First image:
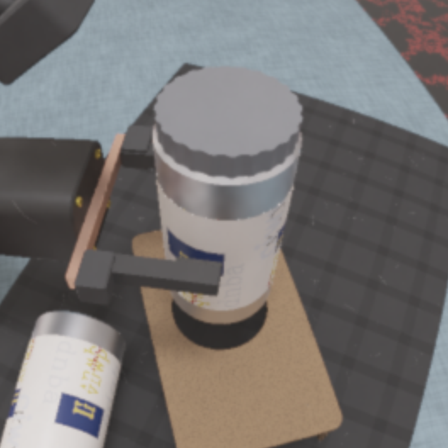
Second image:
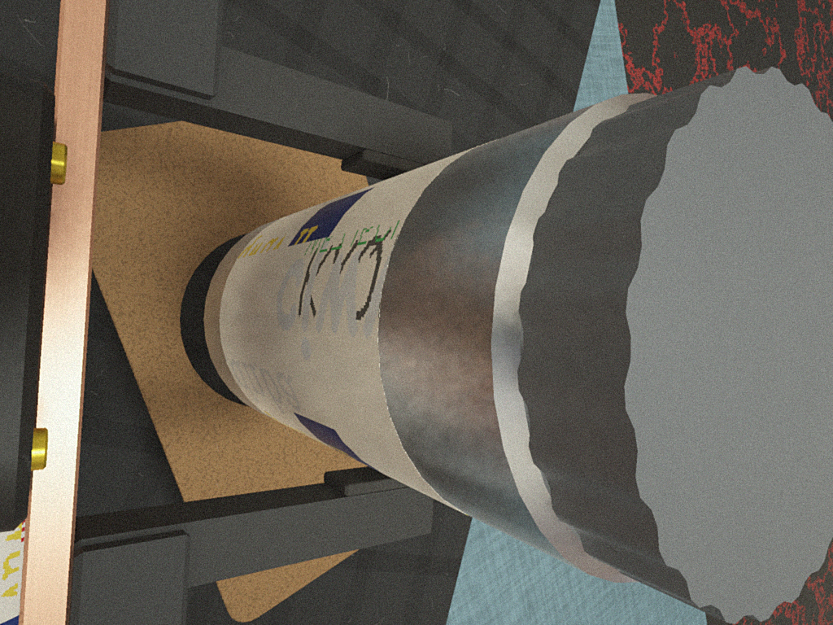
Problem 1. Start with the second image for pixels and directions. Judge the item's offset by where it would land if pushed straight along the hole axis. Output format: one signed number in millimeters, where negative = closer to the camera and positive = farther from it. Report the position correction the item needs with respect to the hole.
1.0
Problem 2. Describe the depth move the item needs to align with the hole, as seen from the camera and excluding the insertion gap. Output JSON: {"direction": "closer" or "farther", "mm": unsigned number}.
{"direction": "farther", "mm": 1.0}
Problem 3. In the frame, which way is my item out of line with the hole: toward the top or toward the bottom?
top
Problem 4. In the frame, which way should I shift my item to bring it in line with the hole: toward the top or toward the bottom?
bottom
